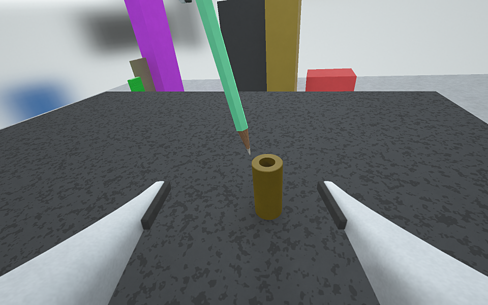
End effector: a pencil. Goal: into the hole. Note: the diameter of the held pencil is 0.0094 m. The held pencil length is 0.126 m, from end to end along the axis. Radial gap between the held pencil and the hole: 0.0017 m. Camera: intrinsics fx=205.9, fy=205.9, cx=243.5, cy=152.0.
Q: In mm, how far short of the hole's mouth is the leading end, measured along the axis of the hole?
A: 7.0 mm
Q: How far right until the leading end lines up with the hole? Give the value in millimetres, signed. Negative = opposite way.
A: 12.9
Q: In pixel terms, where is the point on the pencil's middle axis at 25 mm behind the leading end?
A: (241, 124)
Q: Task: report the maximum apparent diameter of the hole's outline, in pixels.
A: 16
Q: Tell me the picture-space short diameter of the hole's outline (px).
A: 9
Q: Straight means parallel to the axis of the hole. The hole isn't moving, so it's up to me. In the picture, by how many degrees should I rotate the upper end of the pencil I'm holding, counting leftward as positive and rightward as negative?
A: -11°
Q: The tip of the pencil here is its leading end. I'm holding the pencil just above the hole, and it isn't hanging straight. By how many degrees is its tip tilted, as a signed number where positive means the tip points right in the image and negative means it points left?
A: 11°
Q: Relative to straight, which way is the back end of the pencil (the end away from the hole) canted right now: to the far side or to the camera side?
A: Far side
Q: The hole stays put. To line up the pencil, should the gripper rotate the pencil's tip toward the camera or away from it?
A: Rotate the tip 3° away from the camera.
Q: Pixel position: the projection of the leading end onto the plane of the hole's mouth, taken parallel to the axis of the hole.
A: (250, 161)
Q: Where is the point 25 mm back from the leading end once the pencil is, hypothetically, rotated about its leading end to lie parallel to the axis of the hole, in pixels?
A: (247, 124)
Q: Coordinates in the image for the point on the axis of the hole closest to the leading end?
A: (266, 154)
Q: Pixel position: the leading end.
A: (249, 154)
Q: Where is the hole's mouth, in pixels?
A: (267, 162)
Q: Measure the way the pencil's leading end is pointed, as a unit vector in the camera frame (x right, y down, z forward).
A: [0.26, 0.84, 0.47]
